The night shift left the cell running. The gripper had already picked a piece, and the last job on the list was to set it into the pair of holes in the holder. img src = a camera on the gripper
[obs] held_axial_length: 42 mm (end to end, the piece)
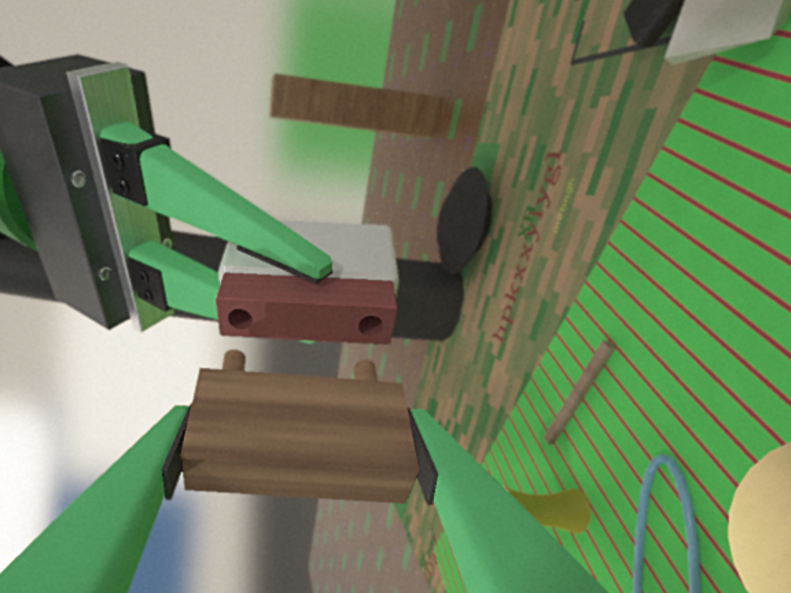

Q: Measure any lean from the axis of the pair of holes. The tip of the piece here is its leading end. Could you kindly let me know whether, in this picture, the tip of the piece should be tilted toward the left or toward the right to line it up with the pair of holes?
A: The tip should be tilted toward the right.
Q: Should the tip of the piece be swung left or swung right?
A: It should be swung right.
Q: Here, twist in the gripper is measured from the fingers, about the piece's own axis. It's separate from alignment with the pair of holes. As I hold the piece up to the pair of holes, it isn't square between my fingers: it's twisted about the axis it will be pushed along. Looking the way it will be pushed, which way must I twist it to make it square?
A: Counterclockwise
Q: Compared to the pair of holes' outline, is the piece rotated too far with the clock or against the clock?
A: with
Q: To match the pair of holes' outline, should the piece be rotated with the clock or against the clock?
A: against
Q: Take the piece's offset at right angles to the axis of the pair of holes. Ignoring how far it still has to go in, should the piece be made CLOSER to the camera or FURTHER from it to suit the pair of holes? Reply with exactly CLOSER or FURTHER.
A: CLOSER
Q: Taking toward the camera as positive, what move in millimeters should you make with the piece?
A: 8.2 mm
